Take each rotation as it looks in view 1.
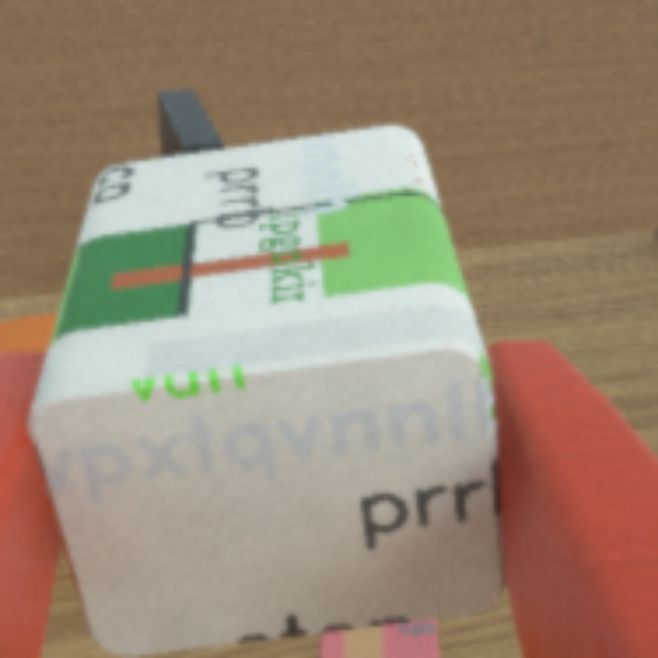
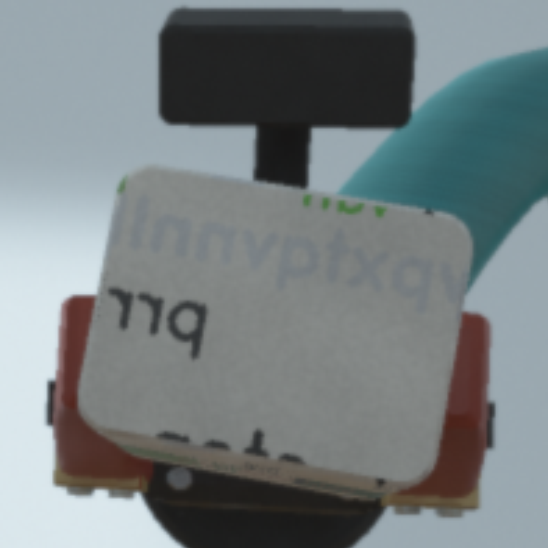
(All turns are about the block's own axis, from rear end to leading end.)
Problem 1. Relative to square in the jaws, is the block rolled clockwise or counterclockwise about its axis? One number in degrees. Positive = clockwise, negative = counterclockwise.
-7
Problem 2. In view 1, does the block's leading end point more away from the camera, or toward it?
away
